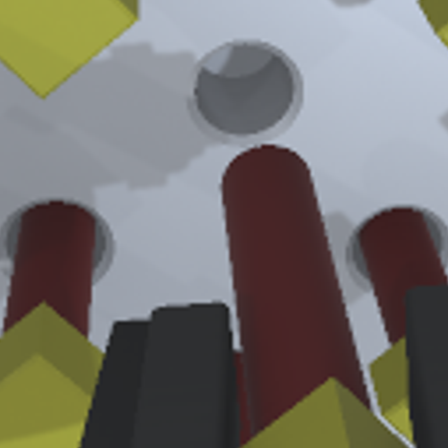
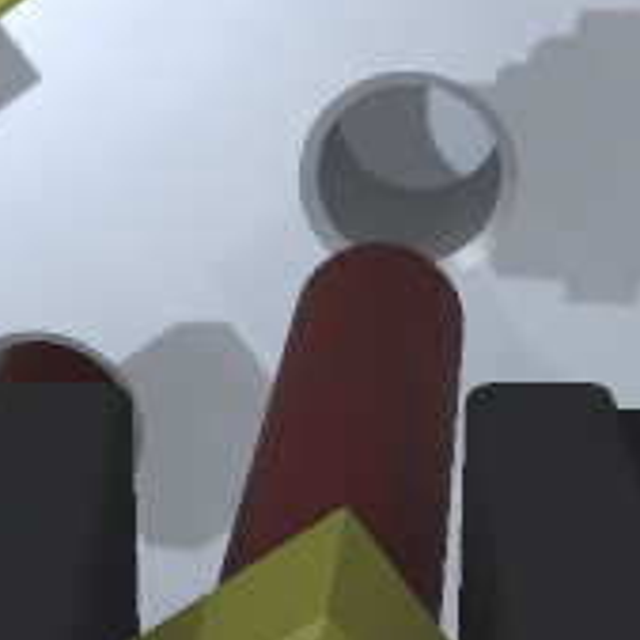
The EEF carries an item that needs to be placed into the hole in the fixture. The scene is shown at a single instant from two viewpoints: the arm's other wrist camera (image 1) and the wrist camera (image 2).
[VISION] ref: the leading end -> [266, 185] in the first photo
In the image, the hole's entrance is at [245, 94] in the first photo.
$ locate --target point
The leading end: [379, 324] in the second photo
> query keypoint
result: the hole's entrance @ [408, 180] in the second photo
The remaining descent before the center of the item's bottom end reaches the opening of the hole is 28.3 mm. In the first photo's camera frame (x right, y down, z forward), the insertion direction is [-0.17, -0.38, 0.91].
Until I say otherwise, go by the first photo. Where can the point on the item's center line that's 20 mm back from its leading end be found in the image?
[284, 279]
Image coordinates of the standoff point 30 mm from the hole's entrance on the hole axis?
[264, 202]
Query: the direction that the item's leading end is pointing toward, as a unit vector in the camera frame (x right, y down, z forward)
[-0.18, -0.38, 0.91]
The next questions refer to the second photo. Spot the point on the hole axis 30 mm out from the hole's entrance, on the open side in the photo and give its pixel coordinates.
[385, 315]
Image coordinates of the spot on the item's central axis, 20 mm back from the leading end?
[357, 446]
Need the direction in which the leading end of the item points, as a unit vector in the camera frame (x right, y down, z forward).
[0.09, -0.41, 0.91]
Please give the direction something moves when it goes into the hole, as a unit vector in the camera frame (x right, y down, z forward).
[0.09, -0.41, 0.91]
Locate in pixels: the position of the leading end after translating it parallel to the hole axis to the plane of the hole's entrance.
[401, 196]
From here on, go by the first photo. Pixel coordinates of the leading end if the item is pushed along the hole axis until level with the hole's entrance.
[248, 86]
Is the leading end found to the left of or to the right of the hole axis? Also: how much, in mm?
0.6 mm right
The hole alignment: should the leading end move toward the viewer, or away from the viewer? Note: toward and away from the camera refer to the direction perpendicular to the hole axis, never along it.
Away
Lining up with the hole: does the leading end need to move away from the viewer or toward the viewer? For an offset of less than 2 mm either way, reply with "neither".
neither
